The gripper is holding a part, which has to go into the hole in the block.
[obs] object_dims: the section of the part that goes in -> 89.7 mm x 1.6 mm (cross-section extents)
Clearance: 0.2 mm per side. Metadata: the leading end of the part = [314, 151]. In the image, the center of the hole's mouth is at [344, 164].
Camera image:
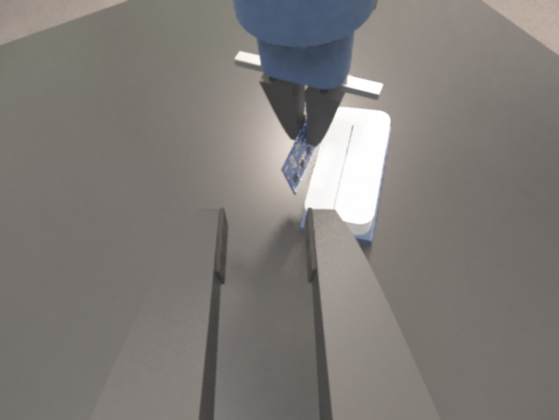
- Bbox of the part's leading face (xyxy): [295, 115, 332, 192]
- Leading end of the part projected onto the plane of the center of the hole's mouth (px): [315, 161]
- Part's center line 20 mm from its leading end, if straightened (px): [313, 136]

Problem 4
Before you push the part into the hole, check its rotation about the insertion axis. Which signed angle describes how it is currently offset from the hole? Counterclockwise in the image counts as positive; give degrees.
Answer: -7.9°

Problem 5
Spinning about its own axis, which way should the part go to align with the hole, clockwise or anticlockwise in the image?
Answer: It should go anticlockwise.

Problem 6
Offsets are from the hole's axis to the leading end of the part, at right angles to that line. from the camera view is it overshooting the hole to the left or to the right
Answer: to the left
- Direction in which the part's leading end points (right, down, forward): [0.32, 0.51, 0.80]

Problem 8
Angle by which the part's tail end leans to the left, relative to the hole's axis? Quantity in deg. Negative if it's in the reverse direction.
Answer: 10.9

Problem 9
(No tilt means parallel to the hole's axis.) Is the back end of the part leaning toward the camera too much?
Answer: No

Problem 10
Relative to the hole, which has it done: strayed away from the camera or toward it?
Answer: away

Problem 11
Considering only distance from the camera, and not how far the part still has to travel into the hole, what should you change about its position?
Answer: Move it closer to the camera
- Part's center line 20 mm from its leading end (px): [309, 135]
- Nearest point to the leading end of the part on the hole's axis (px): [344, 154]
